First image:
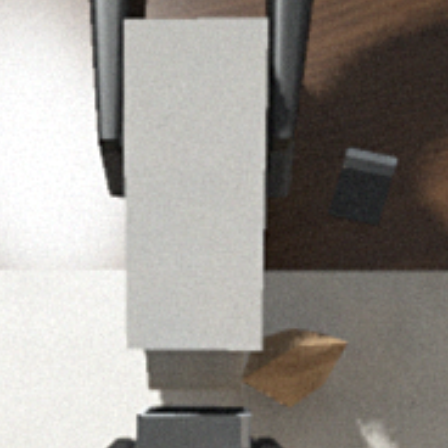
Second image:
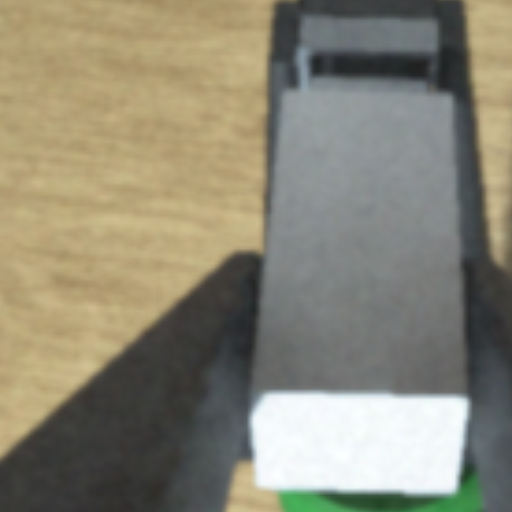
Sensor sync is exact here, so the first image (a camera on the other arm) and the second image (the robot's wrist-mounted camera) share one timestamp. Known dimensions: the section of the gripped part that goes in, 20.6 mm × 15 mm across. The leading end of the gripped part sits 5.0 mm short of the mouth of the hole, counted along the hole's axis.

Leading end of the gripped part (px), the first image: [195, 388]
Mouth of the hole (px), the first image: [195, 410]
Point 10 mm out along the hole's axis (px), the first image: [195, 366]
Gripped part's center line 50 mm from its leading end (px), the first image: [197, 157]
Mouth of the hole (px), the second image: [367, 93]
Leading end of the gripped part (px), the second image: [367, 110]
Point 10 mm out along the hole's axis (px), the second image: [366, 127]
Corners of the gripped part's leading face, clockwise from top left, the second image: [312, 77], [423, 80], [418, 141], [313, 138]
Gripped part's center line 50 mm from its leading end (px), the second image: [361, 316]
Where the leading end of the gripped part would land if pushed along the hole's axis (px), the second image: [367, 93]
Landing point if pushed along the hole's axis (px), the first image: [195, 410]
